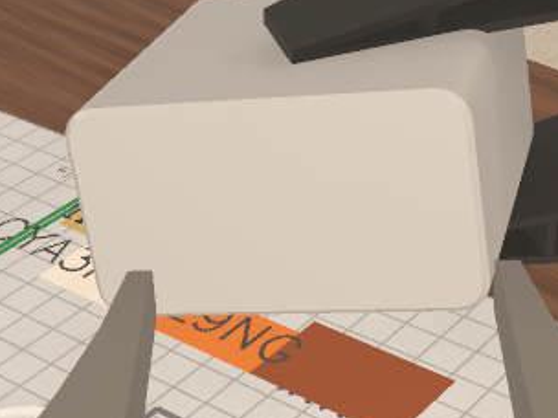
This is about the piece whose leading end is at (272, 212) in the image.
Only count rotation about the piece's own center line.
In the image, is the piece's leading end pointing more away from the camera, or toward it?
toward

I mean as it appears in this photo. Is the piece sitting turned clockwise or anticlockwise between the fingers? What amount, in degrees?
anticlockwise, 10°
